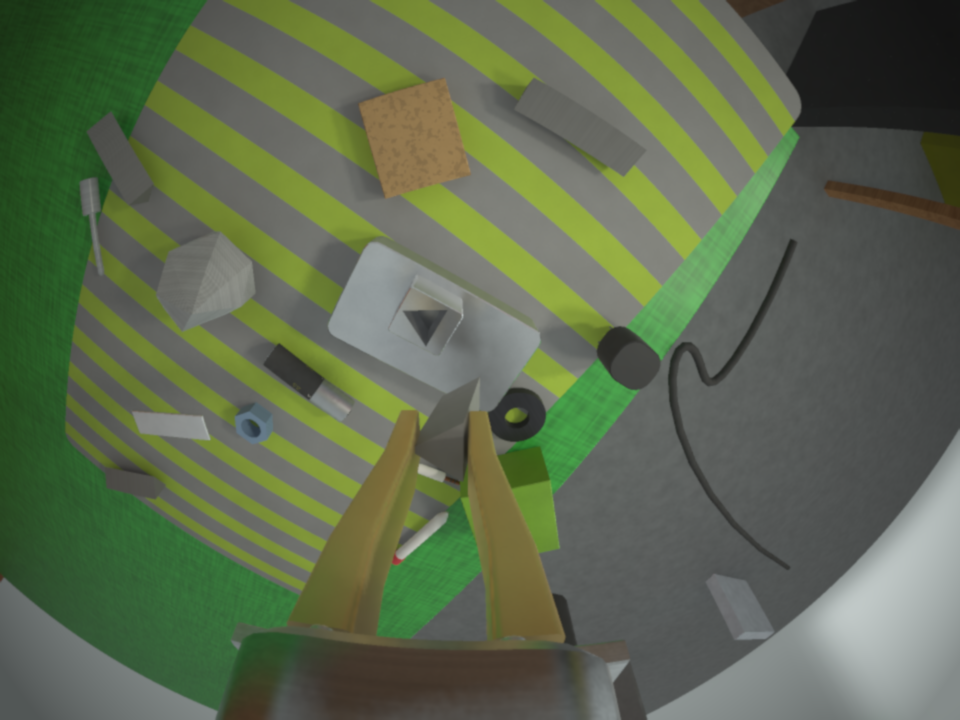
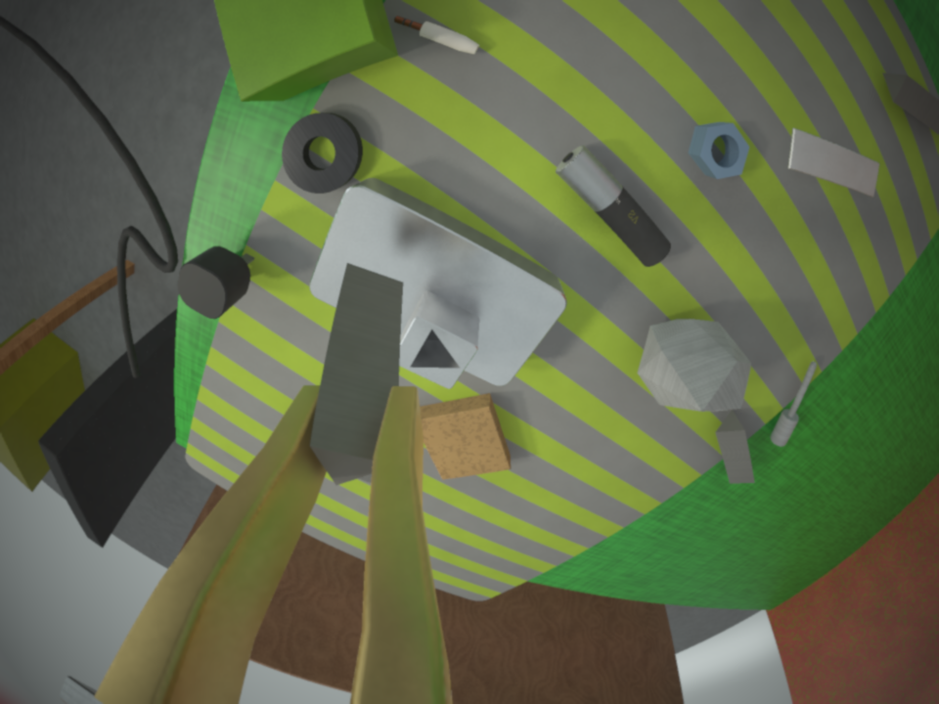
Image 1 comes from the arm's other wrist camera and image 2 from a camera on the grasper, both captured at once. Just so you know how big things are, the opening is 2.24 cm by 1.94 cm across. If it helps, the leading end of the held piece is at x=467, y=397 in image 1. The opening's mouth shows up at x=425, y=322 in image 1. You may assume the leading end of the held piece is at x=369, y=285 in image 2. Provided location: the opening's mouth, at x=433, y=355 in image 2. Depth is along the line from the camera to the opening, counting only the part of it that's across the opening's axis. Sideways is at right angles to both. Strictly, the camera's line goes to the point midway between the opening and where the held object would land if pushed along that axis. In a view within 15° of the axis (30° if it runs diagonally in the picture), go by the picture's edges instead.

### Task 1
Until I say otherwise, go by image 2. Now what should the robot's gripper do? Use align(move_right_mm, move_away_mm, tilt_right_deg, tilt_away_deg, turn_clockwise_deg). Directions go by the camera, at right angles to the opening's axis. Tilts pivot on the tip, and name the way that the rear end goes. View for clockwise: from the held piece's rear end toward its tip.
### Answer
align(34.2, 24.5, -13, -10, 30)
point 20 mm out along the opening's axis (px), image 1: x=422, y=337
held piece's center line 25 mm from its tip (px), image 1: x=461, y=411
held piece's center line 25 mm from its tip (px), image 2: x=362, y=332
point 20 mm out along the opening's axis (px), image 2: x=427, y=383
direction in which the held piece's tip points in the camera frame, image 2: [-0.09, -0.73, 0.68]
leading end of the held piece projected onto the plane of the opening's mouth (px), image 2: x=376, y=275
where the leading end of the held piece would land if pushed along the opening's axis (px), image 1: x=466, y=387
